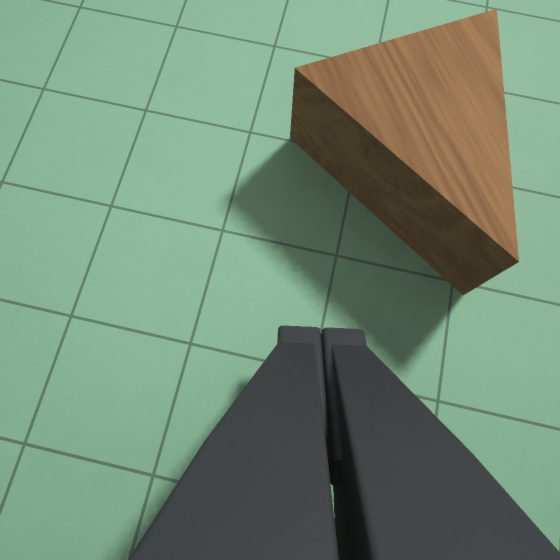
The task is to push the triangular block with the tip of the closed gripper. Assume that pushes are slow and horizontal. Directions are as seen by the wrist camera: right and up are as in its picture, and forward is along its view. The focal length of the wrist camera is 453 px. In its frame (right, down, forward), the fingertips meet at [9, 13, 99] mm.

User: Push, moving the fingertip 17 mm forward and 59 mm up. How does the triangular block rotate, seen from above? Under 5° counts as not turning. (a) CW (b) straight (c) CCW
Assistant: a
